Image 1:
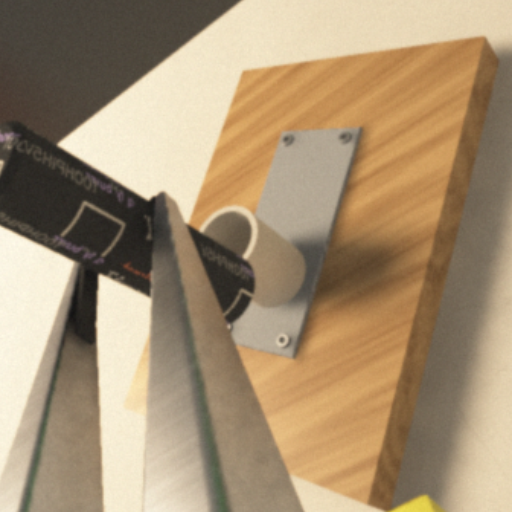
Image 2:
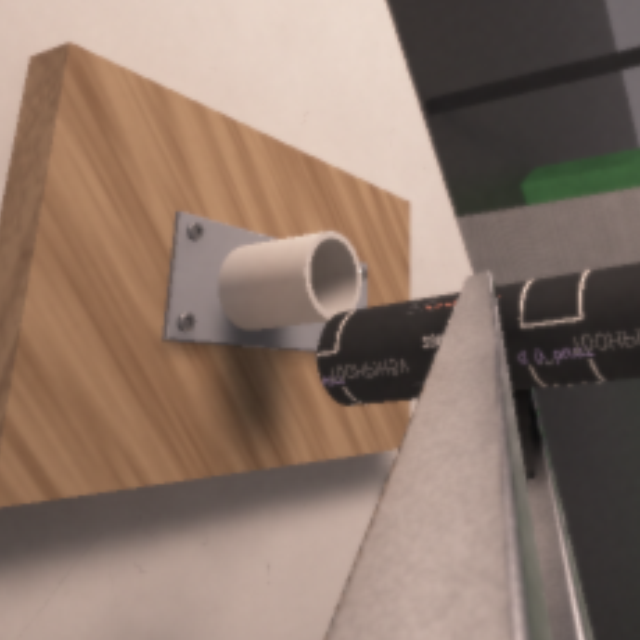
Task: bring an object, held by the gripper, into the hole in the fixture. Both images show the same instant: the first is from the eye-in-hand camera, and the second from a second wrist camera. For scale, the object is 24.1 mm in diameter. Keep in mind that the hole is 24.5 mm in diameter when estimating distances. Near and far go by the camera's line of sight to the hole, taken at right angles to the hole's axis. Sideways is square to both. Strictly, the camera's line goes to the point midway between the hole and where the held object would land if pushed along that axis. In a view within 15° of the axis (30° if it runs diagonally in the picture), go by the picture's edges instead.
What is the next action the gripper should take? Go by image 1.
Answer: Swing the object's rear end 3 degrees up in the image, pivoting on its leading end. Move the object 0.0144 m up in the image and 0.0359 m farther from the camera. Then guide it straight in.
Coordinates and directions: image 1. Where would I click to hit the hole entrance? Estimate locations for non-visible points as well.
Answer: (224, 240)
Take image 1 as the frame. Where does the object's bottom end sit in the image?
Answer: (227, 292)
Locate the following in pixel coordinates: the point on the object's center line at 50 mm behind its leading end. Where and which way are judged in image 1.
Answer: (115, 231)
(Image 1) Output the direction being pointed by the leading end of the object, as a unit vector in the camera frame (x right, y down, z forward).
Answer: [0.70, 0.40, 0.59]
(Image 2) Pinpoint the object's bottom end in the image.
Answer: (342, 358)
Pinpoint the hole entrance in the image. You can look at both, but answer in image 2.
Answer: (334, 275)
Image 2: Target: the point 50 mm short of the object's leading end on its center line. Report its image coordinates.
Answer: (514, 336)
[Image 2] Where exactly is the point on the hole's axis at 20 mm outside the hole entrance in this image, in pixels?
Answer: (387, 268)
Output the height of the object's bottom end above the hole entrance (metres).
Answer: 0.0233 m
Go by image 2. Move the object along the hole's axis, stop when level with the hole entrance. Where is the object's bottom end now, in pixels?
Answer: (272, 364)
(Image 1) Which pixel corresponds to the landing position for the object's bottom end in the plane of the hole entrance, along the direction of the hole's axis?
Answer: (266, 317)
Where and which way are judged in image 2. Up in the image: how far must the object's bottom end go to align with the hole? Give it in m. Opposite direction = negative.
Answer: 0.0239
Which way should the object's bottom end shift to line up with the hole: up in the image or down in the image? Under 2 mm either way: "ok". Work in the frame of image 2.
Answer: up
